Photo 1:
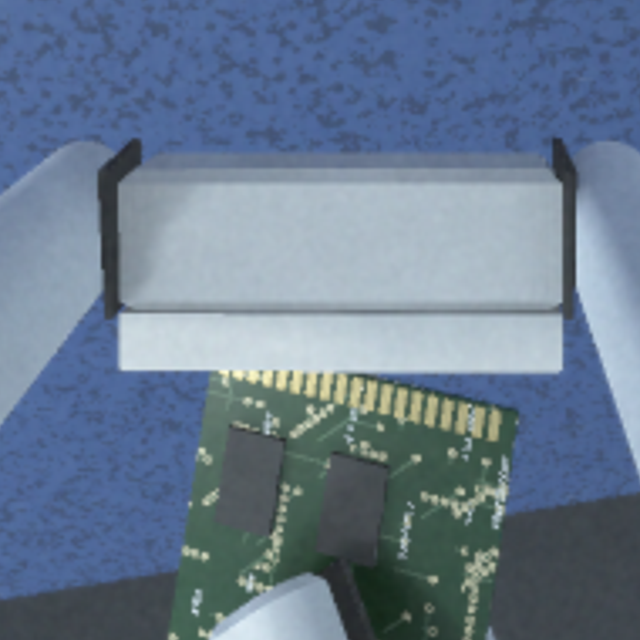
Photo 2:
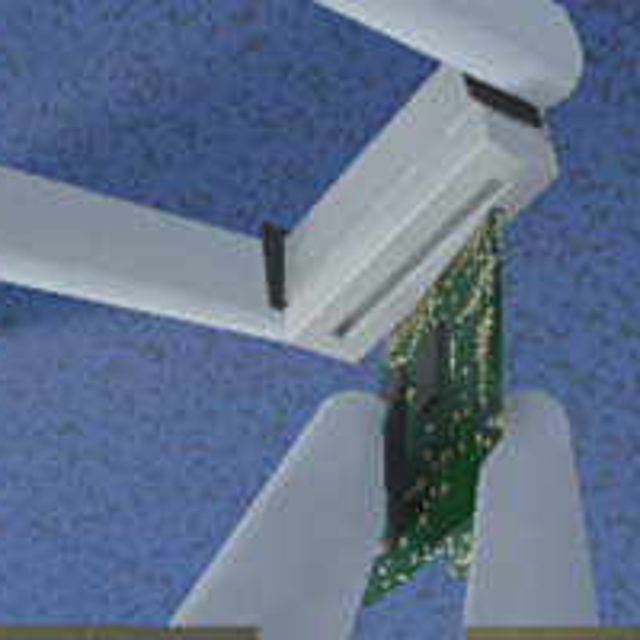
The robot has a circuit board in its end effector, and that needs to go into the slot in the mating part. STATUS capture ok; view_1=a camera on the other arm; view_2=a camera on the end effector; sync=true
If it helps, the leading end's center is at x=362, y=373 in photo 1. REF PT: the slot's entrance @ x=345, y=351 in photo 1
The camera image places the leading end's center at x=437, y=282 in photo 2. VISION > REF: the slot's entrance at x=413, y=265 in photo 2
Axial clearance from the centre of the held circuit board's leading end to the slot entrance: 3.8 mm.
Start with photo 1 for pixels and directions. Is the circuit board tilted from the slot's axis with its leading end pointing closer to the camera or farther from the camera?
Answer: Farther
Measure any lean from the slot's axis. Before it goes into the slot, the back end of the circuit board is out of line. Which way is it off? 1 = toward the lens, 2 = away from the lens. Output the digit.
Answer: 1
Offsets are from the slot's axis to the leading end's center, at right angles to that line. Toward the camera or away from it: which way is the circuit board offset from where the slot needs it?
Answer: Away
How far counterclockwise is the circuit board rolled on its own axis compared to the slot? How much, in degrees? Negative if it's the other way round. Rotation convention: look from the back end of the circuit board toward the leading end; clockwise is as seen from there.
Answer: 13
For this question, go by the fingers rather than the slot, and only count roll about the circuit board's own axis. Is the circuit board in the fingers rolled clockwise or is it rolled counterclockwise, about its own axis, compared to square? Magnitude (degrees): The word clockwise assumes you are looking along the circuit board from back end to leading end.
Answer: 28° clockwise
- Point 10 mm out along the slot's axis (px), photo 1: x=345, y=430
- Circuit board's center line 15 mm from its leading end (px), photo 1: x=344, y=492
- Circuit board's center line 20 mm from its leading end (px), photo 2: x=430, y=401
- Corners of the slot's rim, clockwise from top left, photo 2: x=332, y=334, x=493, y=179, x=506, y=185, x=344, y=339
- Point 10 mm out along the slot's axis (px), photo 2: x=419, y=317
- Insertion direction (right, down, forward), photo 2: [-0.14, -0.75, 0.64]
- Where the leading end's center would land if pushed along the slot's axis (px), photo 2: x=434, y=263
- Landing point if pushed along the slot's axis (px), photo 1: x=362, y=344
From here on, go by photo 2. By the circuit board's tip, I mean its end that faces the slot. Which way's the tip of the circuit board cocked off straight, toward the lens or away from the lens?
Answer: Toward
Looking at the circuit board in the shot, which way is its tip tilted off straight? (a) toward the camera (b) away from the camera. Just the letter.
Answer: a
